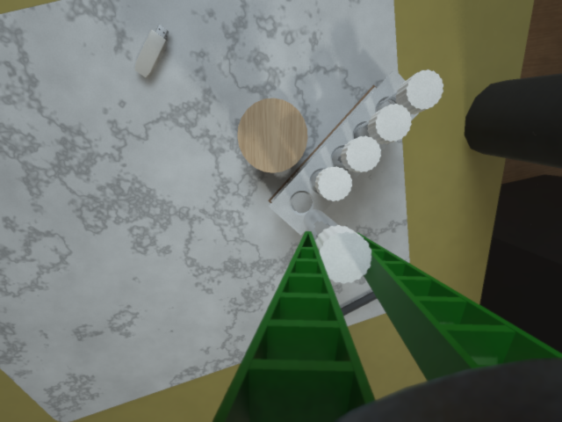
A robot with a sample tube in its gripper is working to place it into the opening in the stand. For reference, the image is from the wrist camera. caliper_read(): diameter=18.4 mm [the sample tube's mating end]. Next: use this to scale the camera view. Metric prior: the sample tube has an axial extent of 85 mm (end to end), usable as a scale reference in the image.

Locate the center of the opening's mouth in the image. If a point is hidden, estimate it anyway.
(301, 203)

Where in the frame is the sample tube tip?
(314, 220)

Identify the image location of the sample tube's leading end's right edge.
(324, 220)

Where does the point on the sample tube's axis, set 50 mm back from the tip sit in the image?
(327, 236)

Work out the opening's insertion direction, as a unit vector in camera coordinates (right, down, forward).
[0.00, -0.18, 0.98]

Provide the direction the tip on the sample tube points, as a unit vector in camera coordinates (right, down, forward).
[0.00, -0.15, 0.99]

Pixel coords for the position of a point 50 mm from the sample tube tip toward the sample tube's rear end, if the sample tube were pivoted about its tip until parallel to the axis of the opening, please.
(327, 239)

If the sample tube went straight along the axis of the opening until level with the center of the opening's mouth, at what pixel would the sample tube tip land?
(311, 215)

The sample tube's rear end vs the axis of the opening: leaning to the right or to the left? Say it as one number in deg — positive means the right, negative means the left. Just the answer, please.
0

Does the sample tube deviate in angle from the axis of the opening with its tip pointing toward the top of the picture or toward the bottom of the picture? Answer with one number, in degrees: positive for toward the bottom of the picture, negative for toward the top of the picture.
2

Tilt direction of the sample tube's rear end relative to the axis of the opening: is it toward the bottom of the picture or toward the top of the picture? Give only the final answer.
up

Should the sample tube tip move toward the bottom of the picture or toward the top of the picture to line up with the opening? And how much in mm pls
up, 11.0 mm

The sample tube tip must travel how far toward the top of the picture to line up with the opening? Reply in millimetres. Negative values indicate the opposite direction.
11.0
